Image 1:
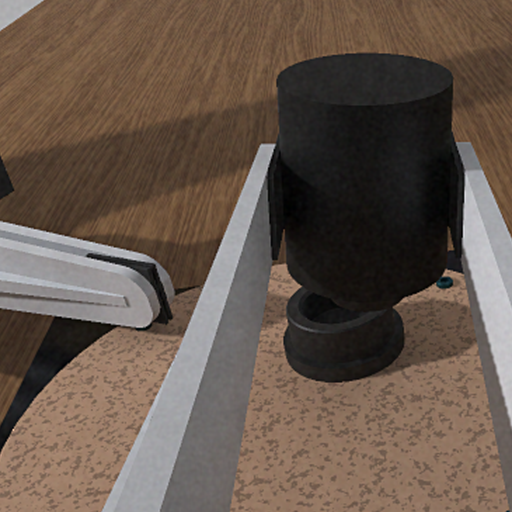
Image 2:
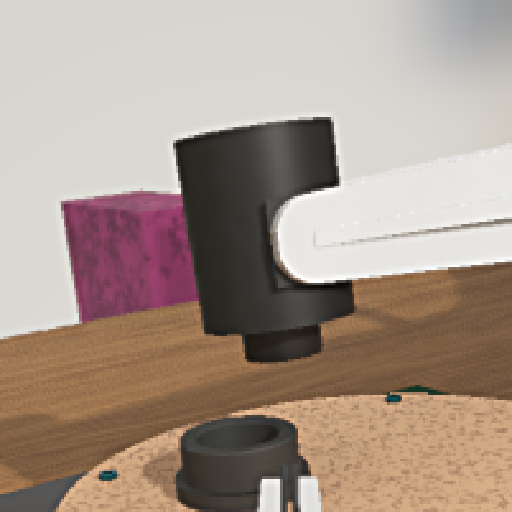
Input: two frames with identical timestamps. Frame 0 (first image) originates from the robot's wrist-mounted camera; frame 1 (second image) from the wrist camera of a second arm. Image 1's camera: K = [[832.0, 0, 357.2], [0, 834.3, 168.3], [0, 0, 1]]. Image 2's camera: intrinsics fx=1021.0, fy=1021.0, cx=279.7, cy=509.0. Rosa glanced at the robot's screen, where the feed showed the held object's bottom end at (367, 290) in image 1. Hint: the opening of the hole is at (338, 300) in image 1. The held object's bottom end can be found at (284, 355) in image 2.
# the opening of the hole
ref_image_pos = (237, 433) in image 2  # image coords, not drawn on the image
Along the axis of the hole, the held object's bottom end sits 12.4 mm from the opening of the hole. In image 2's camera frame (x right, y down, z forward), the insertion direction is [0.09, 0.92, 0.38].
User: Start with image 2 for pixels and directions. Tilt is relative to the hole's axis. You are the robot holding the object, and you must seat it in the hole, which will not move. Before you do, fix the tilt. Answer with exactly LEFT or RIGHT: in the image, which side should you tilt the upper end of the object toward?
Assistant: RIGHT
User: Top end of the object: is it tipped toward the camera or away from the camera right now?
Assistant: away
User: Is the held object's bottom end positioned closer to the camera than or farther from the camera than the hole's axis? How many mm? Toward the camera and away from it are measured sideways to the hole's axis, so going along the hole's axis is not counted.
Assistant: 15 mm farther
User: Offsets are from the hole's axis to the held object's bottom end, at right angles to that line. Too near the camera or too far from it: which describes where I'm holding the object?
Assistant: Too far from it.
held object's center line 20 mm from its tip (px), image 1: (366, 207)
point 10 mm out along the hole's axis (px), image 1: (332, 264)
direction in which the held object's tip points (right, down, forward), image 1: [0.01, 0.92, 0.40]
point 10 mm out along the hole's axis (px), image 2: (233, 388)
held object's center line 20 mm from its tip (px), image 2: (271, 265)
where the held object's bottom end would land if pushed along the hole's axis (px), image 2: (288, 408)
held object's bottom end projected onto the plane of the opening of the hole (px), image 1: (373, 337)
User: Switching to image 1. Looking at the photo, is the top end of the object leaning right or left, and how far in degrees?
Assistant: Right, 6.4°
